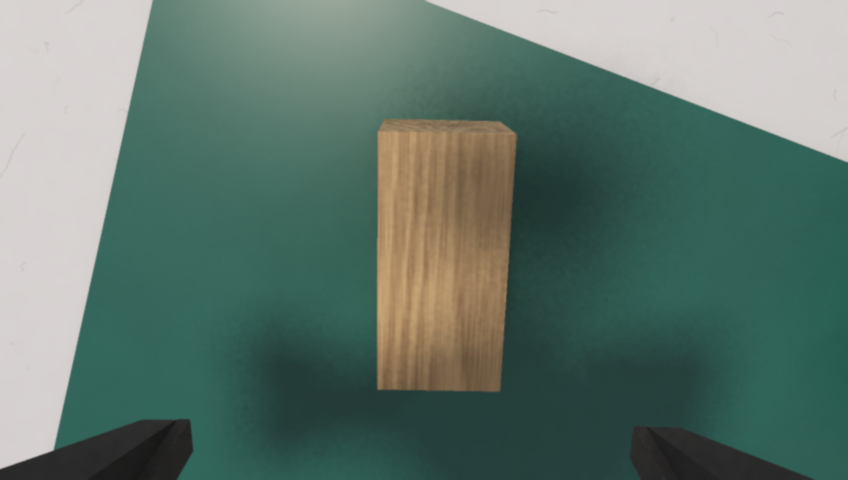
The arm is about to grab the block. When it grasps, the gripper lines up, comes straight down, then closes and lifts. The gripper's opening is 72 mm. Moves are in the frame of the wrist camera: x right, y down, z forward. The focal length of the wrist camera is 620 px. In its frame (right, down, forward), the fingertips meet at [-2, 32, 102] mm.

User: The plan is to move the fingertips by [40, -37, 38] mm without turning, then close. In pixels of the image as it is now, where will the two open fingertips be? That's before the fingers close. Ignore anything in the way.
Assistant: [433, 218] and [751, 224]

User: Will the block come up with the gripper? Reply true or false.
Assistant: false
